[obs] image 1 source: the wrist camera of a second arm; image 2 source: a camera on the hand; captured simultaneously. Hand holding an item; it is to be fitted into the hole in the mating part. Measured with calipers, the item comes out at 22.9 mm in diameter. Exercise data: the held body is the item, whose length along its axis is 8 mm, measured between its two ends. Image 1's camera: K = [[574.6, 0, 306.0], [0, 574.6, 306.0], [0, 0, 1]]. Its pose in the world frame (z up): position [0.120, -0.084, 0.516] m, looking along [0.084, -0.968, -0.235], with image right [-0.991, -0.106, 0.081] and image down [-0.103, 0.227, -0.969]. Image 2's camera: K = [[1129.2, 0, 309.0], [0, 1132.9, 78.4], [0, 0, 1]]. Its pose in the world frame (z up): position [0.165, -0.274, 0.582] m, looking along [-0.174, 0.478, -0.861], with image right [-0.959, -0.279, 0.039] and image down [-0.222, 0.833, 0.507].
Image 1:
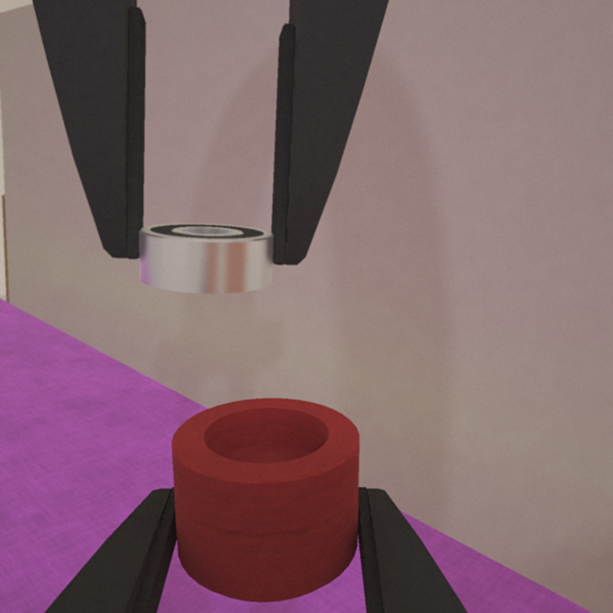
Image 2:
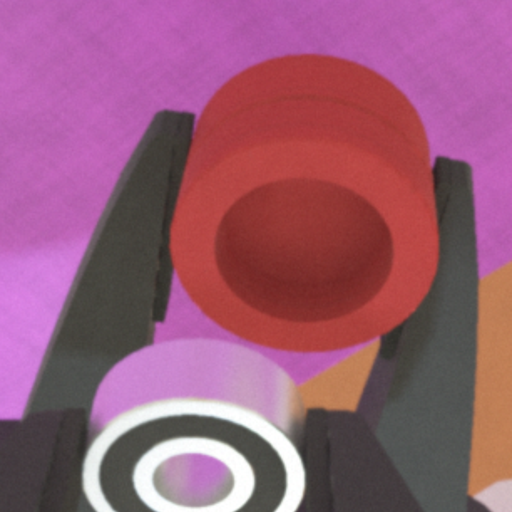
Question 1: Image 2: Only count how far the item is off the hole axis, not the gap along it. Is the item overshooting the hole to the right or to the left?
left
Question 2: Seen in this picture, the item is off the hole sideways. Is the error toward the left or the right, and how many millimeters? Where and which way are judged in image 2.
Toward the left, 10.0 mm
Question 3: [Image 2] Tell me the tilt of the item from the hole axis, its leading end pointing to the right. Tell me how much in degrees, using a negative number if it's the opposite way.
-3.1
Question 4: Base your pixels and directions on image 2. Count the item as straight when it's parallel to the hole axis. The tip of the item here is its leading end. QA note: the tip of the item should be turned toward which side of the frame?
Right
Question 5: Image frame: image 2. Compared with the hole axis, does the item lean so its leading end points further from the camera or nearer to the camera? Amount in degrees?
1.2 deg nearer
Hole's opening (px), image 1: (266, 432)
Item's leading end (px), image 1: (207, 278)
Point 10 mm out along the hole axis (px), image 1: (265, 383)
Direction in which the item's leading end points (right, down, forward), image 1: [-0.06, 0.97, 0.24]
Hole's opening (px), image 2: (303, 252)
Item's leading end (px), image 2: (199, 417)
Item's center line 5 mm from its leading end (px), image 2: (196, 454)
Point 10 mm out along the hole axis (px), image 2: (300, 303)
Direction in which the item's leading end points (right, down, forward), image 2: [-0.01, -0.51, 0.86]
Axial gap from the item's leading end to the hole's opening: 29.9 mm
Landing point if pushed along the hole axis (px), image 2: (227, 246)
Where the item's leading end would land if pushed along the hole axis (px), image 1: (213, 435)
